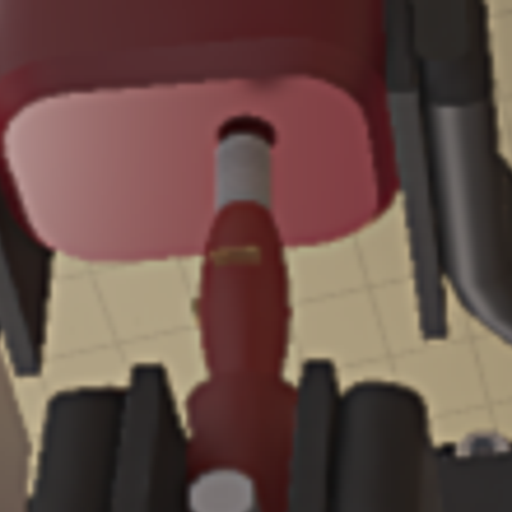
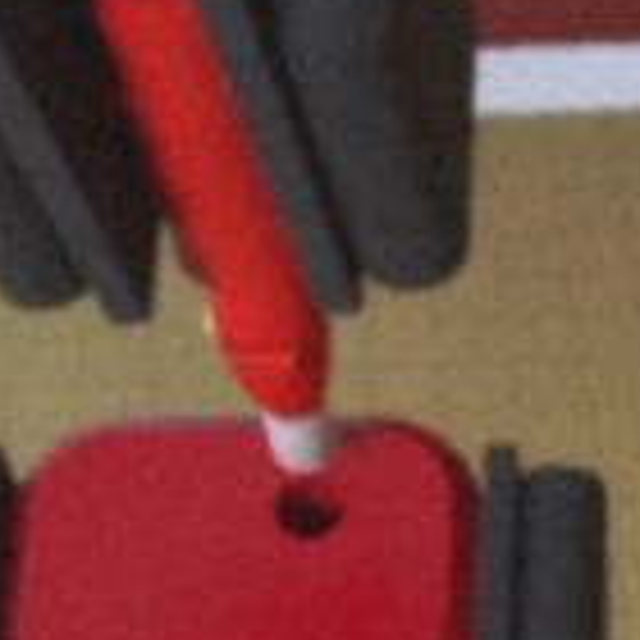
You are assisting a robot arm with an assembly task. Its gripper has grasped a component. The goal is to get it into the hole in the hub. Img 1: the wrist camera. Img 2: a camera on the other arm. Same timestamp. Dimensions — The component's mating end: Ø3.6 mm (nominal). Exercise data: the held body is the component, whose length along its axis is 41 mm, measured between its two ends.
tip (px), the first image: (243,153)
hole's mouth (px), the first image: (246,136)
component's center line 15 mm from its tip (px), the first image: (245,330)
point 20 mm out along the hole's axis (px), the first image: (248,369)
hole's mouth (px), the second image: (309,507)
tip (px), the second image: (305,444)
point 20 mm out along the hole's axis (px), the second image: (255,319)
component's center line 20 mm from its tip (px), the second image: (249,242)
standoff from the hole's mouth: 3.6 mm
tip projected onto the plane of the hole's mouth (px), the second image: (314,475)
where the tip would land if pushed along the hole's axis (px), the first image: (243,114)
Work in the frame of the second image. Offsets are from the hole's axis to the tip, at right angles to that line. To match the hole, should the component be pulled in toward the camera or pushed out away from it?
Pulled in
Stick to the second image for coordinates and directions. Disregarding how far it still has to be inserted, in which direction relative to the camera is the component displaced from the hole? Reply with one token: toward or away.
away
